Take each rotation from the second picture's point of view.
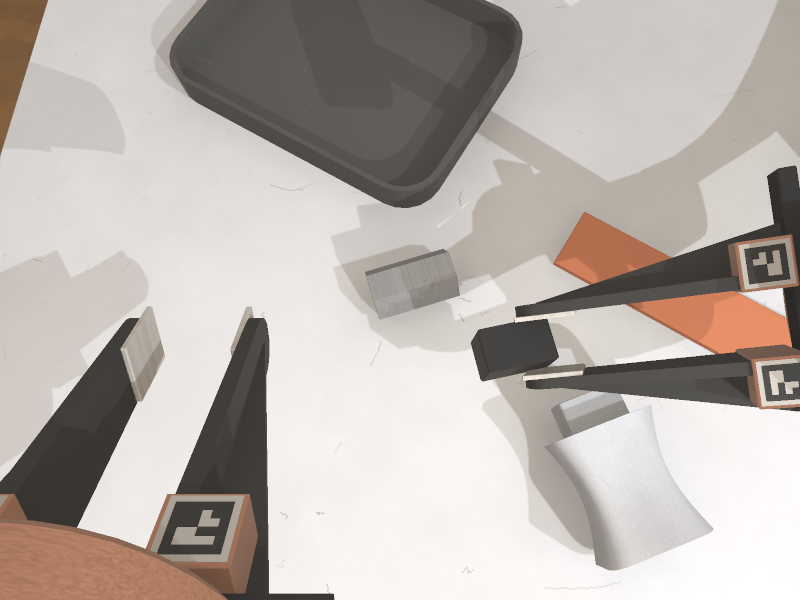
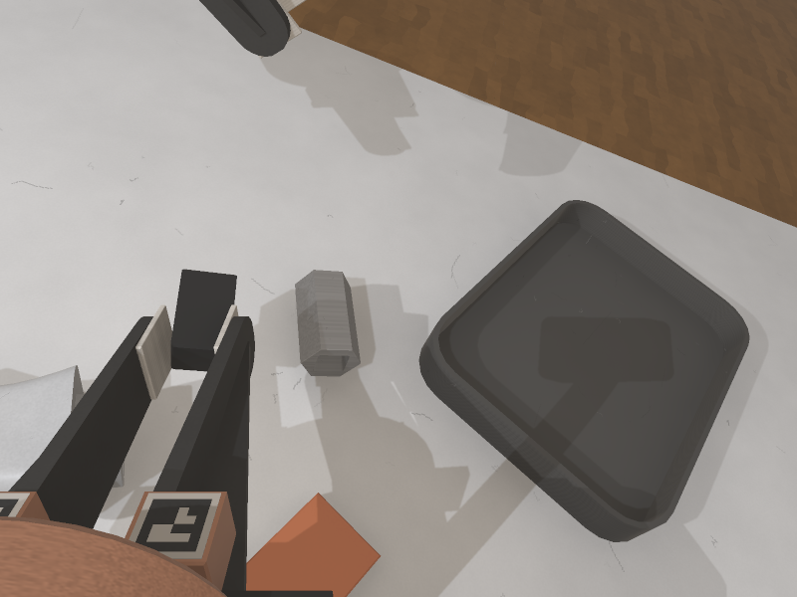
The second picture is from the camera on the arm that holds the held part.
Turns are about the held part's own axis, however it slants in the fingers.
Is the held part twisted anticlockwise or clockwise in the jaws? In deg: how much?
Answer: clockwise, 17 degrees
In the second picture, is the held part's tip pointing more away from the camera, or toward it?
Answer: away
